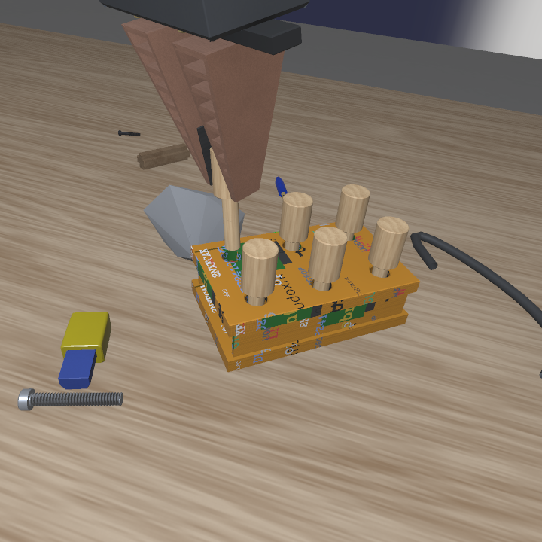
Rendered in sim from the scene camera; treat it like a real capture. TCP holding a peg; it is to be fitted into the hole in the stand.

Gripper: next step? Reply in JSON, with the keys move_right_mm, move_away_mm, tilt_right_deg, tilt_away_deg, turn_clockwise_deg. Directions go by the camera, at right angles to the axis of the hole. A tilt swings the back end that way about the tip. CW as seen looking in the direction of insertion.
{"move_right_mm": -0.3, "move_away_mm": 0.4, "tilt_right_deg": 5, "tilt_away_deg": -7, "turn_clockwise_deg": 0}
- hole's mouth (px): (232, 255)
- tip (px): (232, 247)
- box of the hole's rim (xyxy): [222, 249, 242, 261]
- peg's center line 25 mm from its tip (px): (230, 204)
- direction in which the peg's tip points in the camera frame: [0.01, 0.86, 0.51]
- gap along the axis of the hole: 5 mm
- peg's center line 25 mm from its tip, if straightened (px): (234, 207)
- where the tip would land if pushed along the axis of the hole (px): (232, 255)
